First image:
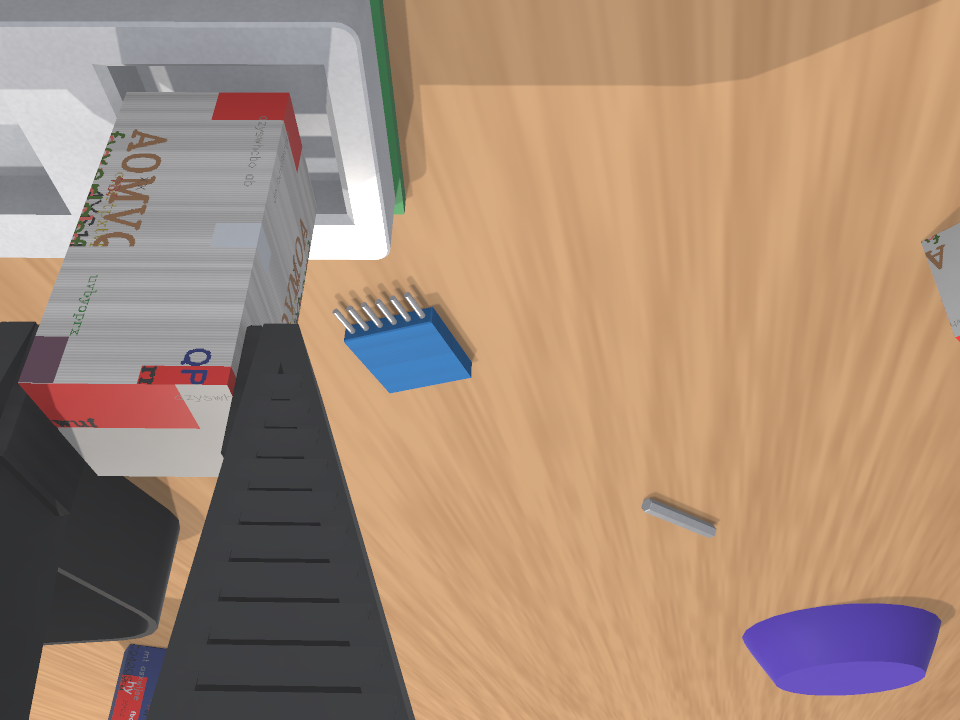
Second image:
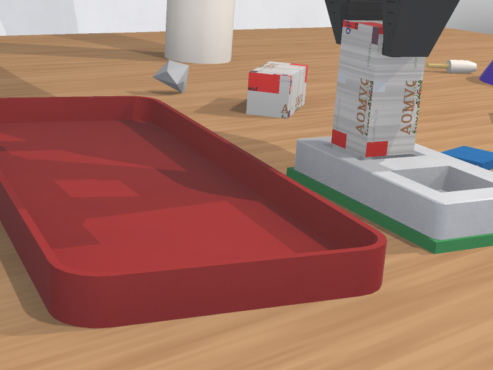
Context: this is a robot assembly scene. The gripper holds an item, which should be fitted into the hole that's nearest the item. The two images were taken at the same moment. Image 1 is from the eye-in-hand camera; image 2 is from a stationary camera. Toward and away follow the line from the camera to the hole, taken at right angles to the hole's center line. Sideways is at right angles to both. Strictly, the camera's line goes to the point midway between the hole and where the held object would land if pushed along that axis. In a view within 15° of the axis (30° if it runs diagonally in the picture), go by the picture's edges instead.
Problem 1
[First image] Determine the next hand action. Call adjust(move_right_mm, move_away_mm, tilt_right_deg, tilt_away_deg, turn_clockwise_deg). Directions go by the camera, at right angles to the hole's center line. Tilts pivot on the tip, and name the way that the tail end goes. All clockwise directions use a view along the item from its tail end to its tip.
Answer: adjust(1.0, -0.7, 0, 0, 0)
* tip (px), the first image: (228, 154)
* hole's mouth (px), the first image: (236, 152)
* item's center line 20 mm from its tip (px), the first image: (203, 252)
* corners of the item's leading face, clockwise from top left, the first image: (126, 91), (289, 92), (317, 207), (176, 207)
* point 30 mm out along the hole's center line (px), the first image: (197, 307)
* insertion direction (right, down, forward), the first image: [0.02, -0.83, 0.55]
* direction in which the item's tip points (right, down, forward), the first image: [0.02, -0.83, 0.55]
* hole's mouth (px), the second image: (369, 147)
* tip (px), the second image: (371, 148)
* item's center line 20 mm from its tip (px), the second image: (377, 98)
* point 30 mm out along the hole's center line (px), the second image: (377, 73)
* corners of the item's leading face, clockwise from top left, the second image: (331, 142), (377, 139), (413, 153), (365, 157)
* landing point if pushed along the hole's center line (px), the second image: (371, 148)
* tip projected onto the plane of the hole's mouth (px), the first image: (228, 153)

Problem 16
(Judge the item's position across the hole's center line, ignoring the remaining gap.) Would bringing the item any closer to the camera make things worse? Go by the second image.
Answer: Yes

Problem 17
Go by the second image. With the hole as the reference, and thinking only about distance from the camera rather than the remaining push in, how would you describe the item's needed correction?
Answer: Further from the camera
